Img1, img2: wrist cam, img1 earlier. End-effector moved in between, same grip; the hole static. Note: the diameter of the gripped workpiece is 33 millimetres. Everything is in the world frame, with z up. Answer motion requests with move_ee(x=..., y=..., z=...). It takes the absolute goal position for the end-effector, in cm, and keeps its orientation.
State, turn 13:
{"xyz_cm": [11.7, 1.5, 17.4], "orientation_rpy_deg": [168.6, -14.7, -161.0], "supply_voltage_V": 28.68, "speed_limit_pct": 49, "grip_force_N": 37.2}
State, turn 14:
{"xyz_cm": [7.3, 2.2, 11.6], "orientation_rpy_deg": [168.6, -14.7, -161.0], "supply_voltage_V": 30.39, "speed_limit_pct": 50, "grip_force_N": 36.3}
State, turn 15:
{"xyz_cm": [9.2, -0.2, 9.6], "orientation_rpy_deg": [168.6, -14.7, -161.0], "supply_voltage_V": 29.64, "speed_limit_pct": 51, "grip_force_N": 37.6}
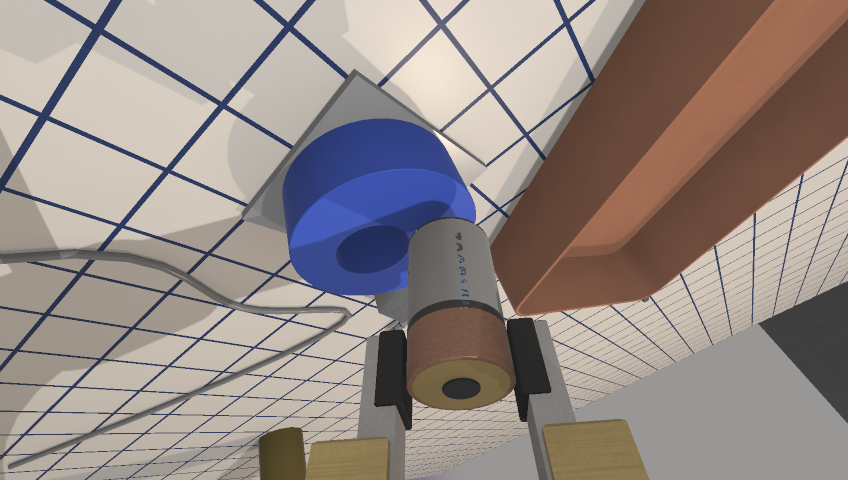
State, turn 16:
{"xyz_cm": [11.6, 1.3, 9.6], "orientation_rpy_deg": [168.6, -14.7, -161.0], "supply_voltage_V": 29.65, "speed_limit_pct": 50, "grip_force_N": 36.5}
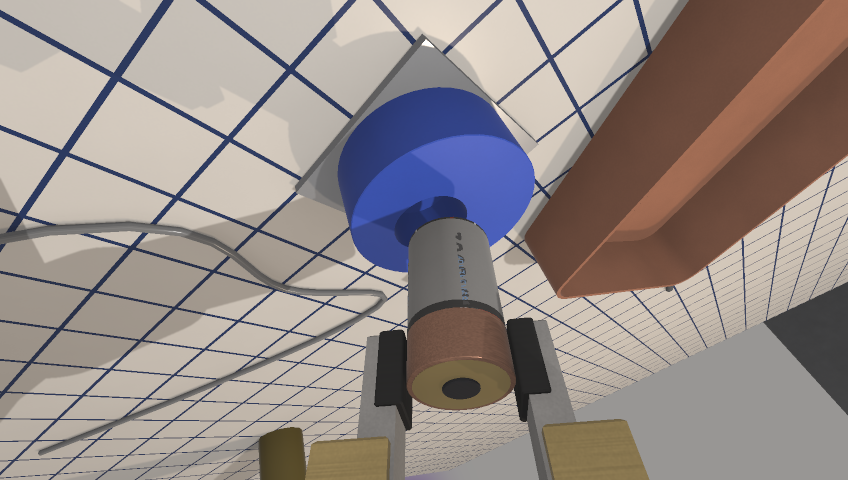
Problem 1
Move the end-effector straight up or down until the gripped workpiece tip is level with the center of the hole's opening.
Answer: move_ee(x=11.6, y=1.3, z=7.9)
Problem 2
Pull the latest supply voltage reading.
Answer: 29.65 V
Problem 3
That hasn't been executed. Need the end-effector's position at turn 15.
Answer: [9.2, -0.2, 9.6]
